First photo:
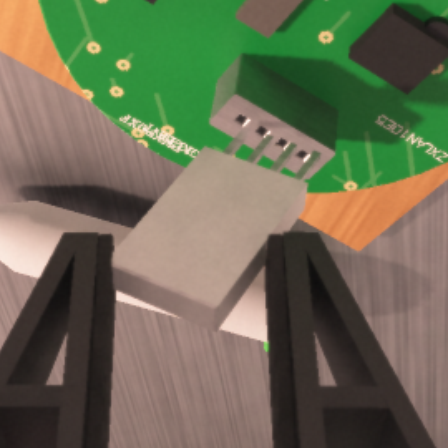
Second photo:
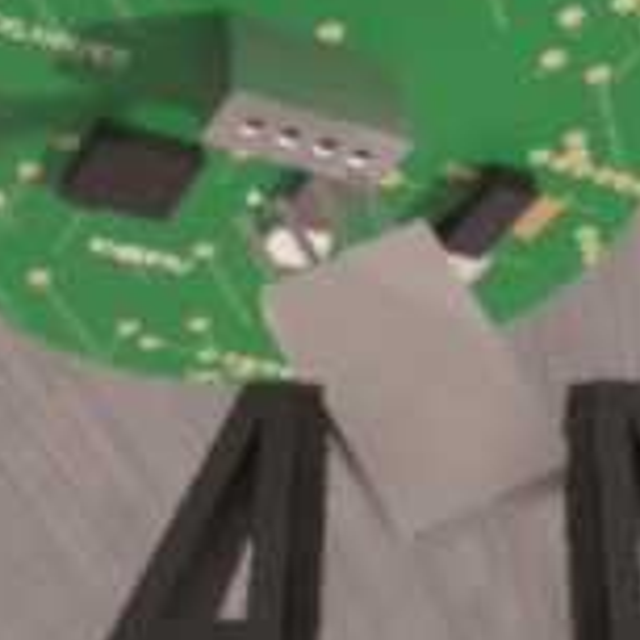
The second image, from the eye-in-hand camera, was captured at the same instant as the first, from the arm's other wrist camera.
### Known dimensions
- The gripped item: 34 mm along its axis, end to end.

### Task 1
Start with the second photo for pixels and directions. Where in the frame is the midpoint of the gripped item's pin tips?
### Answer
[297, 193]
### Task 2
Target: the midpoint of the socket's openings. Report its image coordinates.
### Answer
[308, 141]
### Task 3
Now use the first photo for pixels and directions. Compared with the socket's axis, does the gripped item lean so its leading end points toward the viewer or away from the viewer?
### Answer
away
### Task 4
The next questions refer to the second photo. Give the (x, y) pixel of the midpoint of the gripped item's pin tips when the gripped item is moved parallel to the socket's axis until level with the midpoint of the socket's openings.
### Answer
[293, 162]
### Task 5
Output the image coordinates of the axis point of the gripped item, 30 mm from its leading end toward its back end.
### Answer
[468, 475]
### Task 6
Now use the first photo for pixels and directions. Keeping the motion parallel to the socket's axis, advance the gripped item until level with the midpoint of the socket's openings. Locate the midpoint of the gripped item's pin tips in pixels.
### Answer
[283, 125]
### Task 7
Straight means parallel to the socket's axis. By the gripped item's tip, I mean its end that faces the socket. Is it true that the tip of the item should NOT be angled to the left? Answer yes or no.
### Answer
no
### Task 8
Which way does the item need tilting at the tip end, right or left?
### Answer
Left
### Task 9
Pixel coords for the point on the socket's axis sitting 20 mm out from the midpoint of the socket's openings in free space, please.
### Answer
[258, 241]
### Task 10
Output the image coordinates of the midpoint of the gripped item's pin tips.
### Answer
[281, 142]
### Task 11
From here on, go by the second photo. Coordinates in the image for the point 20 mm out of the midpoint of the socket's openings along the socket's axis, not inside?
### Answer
[333, 335]
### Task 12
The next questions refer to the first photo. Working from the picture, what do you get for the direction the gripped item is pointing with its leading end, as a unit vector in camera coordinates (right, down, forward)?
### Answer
[0.50, -0.60, 0.63]
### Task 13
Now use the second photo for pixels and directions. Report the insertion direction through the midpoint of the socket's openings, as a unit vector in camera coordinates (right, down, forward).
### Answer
[-0.12, -0.84, 0.52]
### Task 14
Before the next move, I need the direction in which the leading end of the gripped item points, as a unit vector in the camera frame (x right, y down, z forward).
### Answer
[-0.46, -0.78, 0.42]
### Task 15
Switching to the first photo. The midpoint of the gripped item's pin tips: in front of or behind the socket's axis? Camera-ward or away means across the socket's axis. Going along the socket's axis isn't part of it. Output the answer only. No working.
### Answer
in front
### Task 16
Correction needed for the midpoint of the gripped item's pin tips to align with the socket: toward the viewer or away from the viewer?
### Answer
away
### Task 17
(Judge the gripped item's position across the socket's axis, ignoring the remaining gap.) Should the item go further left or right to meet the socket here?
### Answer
left
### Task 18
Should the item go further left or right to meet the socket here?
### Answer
left
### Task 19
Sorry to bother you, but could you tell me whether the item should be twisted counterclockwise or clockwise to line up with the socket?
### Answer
Clockwise
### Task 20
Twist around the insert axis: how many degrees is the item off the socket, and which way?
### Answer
32°, counterclockwise
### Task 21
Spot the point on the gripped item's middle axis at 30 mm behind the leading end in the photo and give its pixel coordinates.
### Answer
[175, 277]
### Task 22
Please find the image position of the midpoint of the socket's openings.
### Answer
[272, 138]
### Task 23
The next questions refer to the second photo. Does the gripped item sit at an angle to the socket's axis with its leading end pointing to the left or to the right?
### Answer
left
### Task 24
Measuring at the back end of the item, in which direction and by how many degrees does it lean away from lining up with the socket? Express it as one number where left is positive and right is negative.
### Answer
-21°
